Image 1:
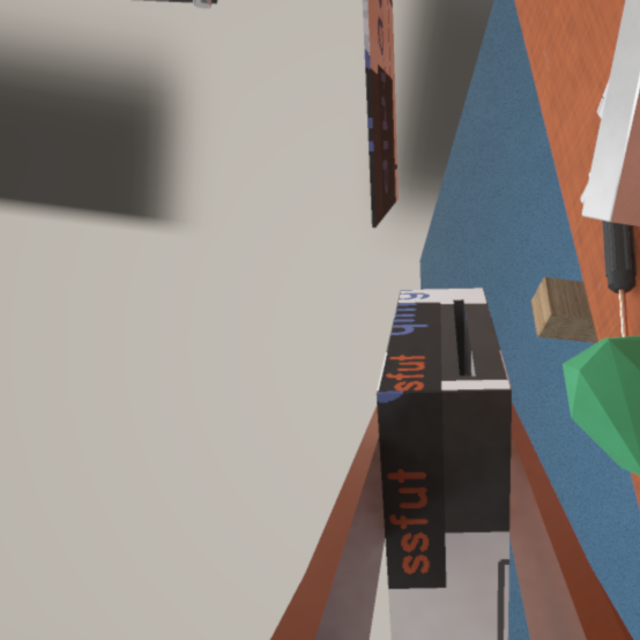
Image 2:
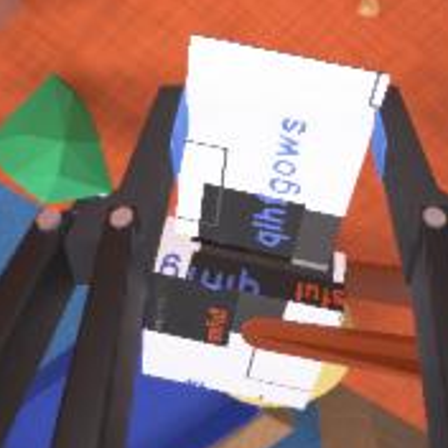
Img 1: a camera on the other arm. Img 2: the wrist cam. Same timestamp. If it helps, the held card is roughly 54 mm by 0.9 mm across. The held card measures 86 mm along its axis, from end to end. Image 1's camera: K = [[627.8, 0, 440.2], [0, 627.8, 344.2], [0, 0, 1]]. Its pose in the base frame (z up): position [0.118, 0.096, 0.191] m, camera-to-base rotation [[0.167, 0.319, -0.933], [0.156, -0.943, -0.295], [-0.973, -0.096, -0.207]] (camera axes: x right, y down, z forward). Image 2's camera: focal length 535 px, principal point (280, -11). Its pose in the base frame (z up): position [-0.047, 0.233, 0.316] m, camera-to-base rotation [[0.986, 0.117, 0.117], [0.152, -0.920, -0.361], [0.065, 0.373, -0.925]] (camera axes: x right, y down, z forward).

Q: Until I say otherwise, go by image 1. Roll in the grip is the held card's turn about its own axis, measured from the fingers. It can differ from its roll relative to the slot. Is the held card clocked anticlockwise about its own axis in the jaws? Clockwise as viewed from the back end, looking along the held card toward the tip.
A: no

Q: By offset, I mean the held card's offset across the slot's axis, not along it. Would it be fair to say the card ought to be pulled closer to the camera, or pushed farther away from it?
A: pulled

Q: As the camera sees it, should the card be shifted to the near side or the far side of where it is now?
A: the near side

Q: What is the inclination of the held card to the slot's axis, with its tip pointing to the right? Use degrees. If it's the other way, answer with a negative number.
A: -1

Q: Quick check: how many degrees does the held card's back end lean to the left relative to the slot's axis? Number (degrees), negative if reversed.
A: -1
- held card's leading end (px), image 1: (387, 211)
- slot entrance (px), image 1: (462, 330)
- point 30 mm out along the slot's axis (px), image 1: (460, 198)
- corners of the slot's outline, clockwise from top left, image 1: (452, 299), (463, 299), (475, 375), (459, 376)
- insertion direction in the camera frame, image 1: [0.02, 0.94, 0.33]
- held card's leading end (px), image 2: (251, 248)
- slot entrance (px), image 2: (259, 252)
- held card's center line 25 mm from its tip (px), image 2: (260, 201)
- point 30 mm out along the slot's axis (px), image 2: (271, 205)
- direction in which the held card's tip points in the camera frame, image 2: [-0.15, 0.85, 0.51]
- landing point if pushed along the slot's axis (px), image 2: (241, 290)
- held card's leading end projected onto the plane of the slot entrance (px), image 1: (393, 326)

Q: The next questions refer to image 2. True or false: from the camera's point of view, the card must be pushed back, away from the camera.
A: True

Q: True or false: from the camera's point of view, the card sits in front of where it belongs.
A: True
